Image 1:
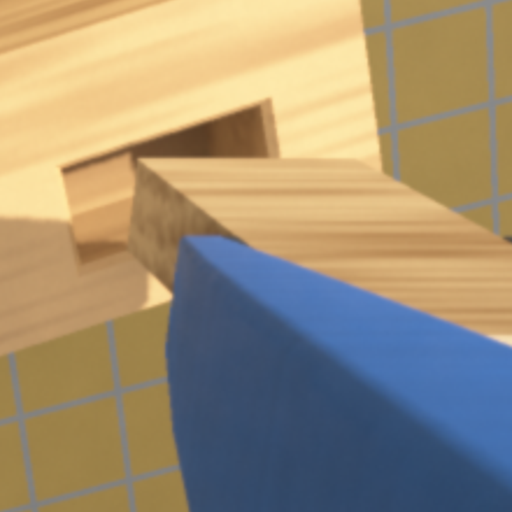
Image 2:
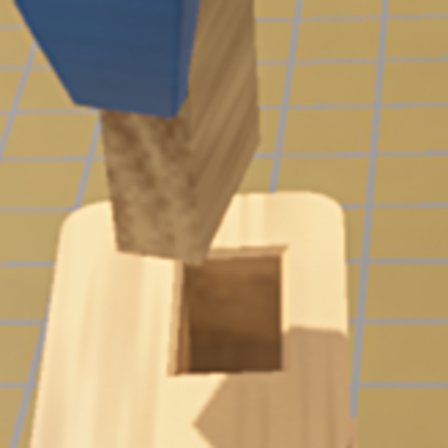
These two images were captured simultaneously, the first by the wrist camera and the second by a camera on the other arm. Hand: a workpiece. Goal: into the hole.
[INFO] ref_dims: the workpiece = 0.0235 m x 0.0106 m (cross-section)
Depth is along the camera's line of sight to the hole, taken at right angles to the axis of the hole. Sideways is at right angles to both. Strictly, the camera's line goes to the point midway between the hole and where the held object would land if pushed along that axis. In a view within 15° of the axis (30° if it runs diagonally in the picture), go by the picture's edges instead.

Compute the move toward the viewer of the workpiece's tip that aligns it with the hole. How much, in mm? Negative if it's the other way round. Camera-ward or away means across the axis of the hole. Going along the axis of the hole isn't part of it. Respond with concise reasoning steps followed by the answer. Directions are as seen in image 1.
Image 1: tip at (237, 203), hole at (174, 187)
Image 2: tip at (190, 199), hole at (230, 308)
Let g be the gap along the axis, d the offset away from image 1's camera, and s the offset downward in image 1
s ≈ -1.9 mm
In image 1 it looks 6.3 mm out along the axis: 0.57 g + 0.82 d + 0.01 s = 6.3
In image 2 it looks 12.9 mm out along the axis: 0.84 g + 0.37 d - 0.41 s = 12.9
Solving: g = 15.9 mm, d = -3.4 mm
So: -3.4
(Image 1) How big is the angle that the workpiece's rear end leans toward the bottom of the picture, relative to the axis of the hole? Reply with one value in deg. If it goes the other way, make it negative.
5
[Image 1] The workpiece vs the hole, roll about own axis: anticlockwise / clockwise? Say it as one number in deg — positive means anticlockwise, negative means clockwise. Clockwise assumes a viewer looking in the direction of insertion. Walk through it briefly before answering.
Across its tip, its midline runs from (231, 243) to (243, 161)
Matched to the hole, that would run from (244, 242) to (231, 163)
So it's rolled about 16° clockwise
So: -16
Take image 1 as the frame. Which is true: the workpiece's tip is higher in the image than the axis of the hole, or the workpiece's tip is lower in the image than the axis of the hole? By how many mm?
higher, 1.9 mm
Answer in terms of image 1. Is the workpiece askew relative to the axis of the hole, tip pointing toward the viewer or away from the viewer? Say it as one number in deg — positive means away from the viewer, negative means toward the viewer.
5
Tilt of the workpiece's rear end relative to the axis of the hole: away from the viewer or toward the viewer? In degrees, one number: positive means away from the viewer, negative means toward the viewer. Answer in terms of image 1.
-5
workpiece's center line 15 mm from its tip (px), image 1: (312, 257)
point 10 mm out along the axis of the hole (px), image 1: (221, 213)
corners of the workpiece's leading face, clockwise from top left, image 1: (140, 161), (347, 161), (333, 243), (130, 243)
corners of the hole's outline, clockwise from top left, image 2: (181, 253), (282, 248), (282, 367), (174, 371)
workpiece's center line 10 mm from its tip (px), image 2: (184, 126)
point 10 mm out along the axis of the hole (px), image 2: (225, 237)
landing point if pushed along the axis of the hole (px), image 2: (199, 315)
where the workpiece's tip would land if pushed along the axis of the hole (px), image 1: (159, 162)
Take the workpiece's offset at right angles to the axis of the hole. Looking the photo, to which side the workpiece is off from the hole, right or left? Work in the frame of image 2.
Left
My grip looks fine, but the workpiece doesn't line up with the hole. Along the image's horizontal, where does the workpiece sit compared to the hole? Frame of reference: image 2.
To the left of it.
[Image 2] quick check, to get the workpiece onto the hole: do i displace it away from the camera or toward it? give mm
away from the camera, 1.0 mm
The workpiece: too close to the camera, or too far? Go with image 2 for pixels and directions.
Too close
